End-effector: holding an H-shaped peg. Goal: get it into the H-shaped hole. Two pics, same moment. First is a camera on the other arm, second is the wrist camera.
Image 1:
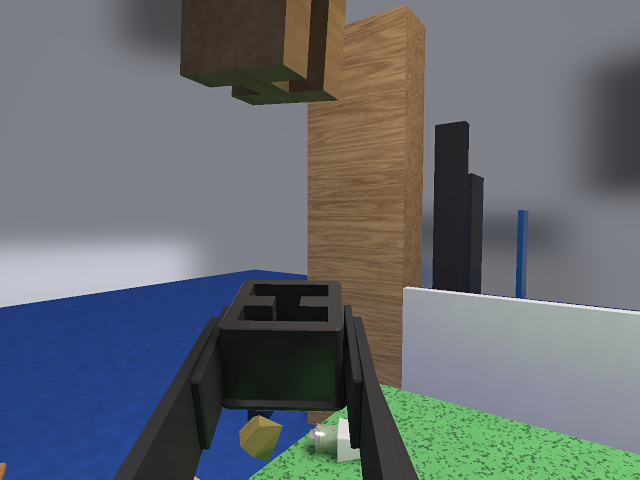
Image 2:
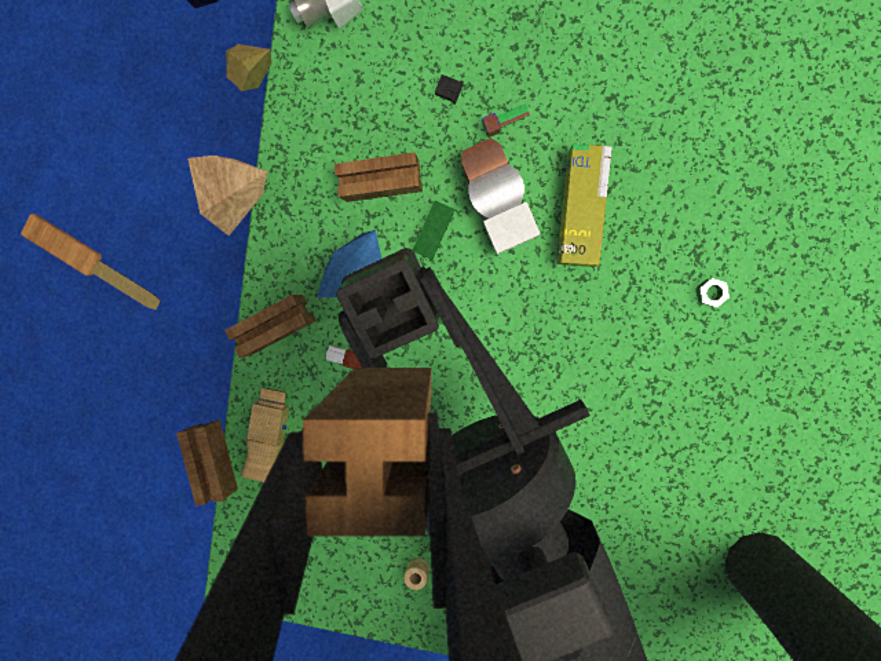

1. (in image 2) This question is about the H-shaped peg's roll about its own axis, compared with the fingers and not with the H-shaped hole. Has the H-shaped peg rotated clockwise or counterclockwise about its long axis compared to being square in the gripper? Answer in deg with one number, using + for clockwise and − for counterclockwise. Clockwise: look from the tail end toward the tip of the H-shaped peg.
0.6
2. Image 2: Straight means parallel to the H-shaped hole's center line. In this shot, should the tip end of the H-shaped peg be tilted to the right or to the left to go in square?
It should be tilted to the left.
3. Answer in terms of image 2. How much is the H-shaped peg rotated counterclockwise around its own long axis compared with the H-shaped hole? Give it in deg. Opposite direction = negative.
-25.0
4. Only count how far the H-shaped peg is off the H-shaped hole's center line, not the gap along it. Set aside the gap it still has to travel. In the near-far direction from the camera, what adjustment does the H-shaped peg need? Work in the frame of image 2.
Move it nearer the camera.
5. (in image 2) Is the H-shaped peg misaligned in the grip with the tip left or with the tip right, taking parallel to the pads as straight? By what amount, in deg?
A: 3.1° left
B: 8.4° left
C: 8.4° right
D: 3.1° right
D
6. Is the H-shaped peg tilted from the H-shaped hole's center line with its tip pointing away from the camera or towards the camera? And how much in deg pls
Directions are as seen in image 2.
10.3° away
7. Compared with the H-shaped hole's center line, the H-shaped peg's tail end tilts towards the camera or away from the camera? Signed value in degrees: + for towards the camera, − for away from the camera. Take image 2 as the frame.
10.3
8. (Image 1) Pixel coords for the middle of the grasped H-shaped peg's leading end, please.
(265, 88)
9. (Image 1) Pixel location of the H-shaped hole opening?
(287, 300)
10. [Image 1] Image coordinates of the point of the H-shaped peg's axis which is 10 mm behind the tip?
(267, 41)
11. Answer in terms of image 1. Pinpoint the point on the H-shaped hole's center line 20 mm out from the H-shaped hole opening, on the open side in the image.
(285, 239)
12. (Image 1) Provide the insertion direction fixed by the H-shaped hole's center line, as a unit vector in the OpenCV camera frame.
[0.00, 0.96, 0.29]
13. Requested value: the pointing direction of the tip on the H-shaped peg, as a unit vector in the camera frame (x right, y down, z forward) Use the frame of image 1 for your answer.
[-0.07, 0.99, 0.11]
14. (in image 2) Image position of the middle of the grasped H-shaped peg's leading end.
(393, 405)
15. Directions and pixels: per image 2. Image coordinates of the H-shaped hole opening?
(387, 310)
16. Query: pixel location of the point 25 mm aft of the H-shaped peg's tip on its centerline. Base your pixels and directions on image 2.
(384, 427)
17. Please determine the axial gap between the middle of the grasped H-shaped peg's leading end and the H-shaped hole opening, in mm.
60
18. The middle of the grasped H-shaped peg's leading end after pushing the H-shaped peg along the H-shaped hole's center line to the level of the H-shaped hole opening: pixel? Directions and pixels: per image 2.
(403, 347)
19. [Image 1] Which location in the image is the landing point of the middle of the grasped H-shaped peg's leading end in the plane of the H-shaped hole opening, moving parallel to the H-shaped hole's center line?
(274, 330)
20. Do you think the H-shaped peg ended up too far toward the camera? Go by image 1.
Yes
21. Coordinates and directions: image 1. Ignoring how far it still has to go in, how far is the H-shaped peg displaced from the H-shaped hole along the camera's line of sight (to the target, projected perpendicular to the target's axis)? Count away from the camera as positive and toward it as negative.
-17 mm
